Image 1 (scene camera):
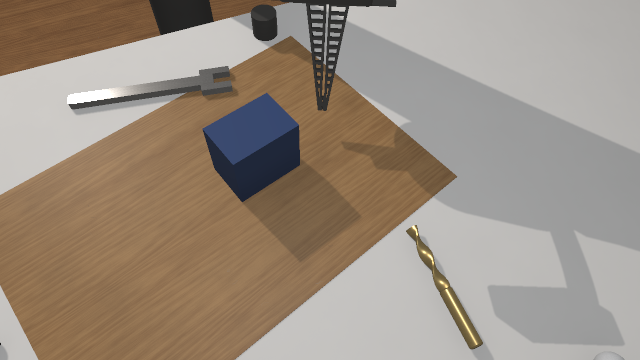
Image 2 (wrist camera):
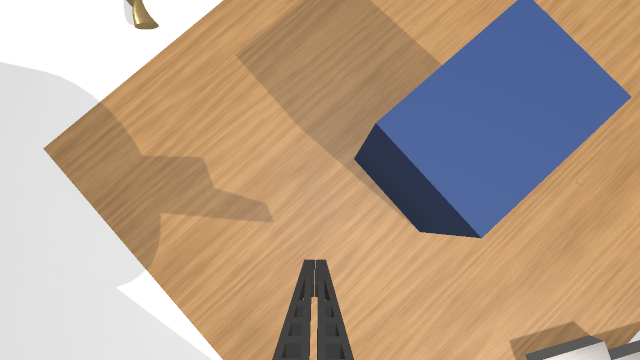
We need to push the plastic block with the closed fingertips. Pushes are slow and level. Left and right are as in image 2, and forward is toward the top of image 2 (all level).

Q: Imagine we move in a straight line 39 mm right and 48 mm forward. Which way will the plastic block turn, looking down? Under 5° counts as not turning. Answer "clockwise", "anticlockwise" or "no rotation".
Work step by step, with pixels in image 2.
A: The push goes from (315, 266) to (405, 153).
In image 2, it goes mostly up.
The center of mass is at (462, 134).
The push's line passes left of the center of mass.
Pushing up, left of the center of mass, turns it clockwise.
Answer: clockwise

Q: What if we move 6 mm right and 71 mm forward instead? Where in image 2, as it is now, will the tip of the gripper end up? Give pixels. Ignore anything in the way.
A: (327, 102)

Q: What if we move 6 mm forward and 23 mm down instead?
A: (315, 247)
